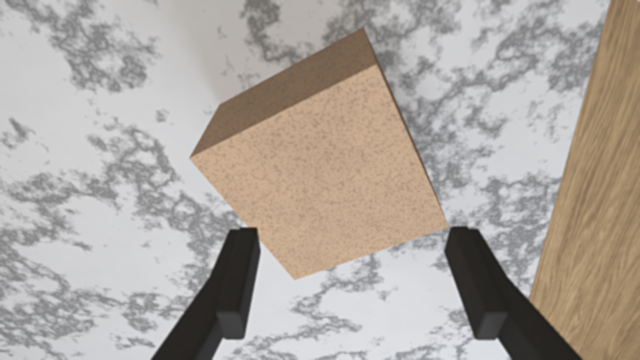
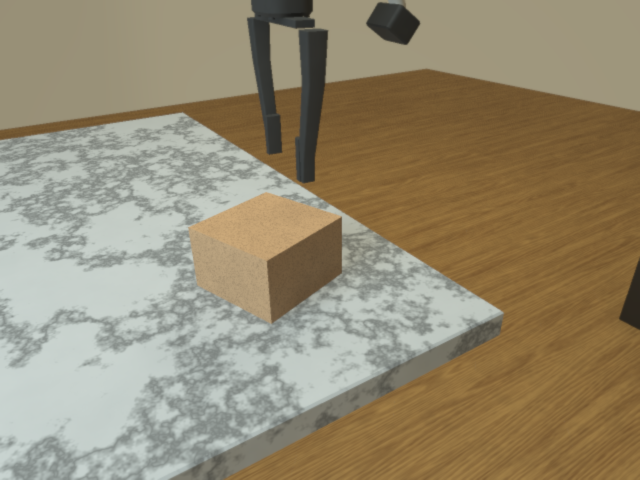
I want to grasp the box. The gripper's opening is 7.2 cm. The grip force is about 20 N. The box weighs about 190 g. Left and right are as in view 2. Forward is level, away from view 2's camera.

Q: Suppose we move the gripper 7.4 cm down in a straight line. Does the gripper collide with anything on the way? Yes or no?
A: Yes
